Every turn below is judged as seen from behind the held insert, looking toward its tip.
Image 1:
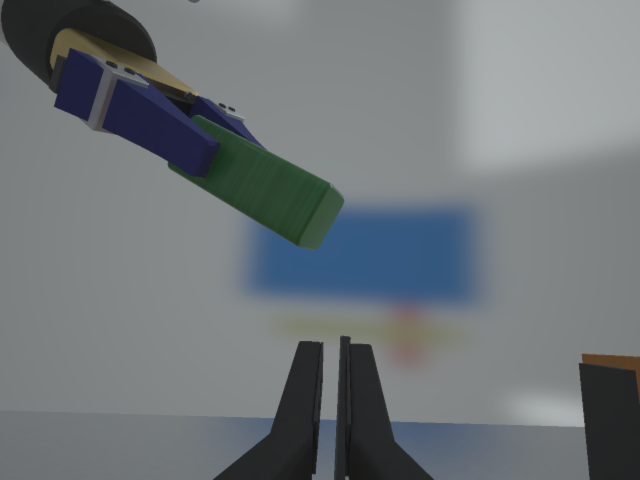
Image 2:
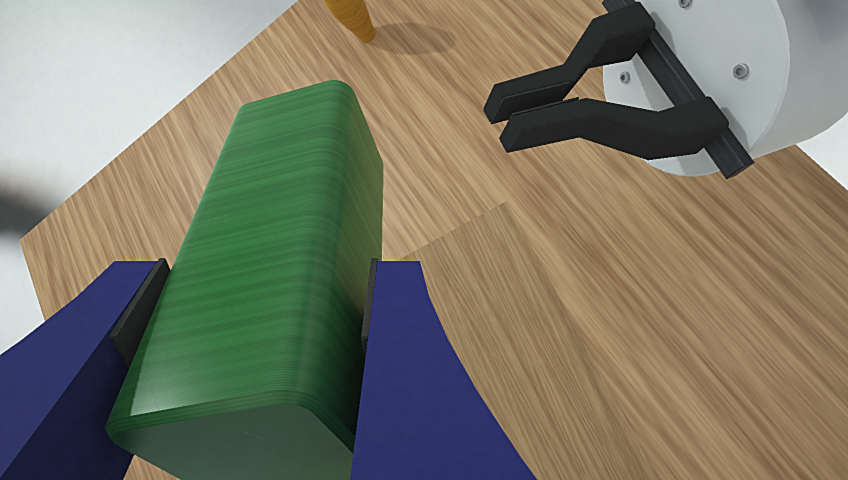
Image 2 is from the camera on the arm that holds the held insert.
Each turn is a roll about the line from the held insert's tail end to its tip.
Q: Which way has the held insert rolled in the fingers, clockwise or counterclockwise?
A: Counterclockwise
